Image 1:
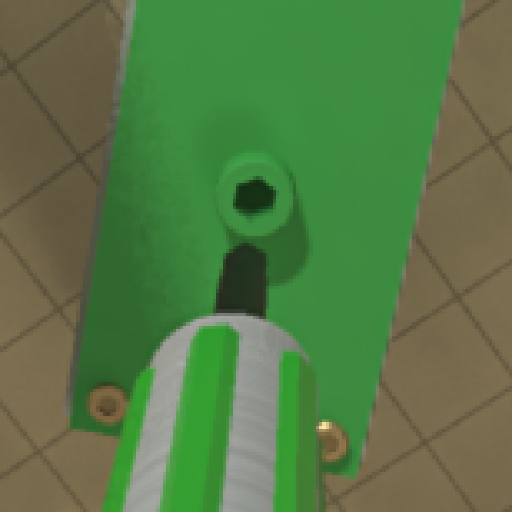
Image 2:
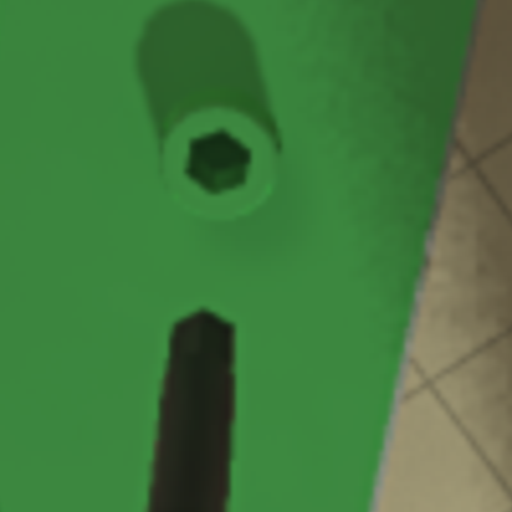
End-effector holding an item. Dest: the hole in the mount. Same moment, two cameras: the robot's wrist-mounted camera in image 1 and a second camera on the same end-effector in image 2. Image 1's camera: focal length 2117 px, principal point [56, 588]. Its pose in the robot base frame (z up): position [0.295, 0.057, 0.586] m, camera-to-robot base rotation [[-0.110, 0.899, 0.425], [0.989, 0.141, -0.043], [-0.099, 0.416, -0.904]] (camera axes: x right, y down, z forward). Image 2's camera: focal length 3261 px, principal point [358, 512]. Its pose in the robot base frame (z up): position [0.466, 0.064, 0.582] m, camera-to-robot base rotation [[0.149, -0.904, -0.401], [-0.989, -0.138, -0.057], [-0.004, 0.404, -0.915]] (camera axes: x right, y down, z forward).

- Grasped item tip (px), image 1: [245, 264]
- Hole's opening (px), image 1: [254, 199]
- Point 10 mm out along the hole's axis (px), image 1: [253, 217]
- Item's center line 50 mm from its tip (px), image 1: [231, 385]
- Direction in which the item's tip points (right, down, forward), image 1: [0.11, -0.39, 0.91]
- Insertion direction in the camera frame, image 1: [0.10, -0.42, 0.90]
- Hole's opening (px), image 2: [218, 162]
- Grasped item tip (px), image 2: [203, 339]
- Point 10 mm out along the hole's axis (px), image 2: [213, 195]
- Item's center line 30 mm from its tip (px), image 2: [189, 491]
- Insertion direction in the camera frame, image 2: [0.00, -0.40, 0.91]
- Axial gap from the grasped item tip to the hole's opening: 41.4 mm
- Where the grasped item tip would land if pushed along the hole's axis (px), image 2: [224, 185]
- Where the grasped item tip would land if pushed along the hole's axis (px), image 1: [250, 184]
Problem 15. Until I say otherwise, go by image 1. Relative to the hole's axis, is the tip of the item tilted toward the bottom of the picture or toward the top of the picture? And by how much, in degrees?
Down, 1.5°
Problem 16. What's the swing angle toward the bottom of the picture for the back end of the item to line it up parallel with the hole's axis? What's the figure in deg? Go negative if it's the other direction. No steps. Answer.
1.5
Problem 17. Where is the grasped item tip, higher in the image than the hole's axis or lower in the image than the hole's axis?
Higher
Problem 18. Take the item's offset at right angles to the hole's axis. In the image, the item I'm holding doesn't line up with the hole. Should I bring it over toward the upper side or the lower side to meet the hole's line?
lower
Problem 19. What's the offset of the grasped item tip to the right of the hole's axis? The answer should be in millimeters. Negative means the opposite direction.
-0.6
